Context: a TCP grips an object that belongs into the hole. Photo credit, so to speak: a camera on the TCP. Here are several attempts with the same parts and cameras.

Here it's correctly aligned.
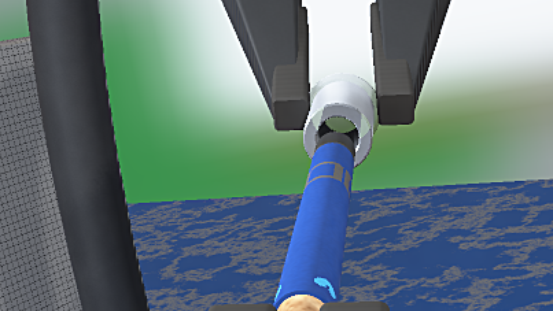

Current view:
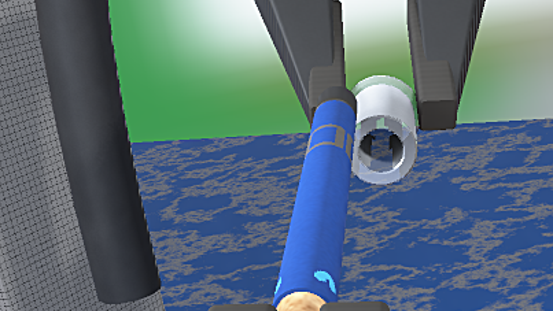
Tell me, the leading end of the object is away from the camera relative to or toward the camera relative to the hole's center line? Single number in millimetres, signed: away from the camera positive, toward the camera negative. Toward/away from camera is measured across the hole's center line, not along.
-9
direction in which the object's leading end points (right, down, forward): [0.01, -0.43, 0.90]
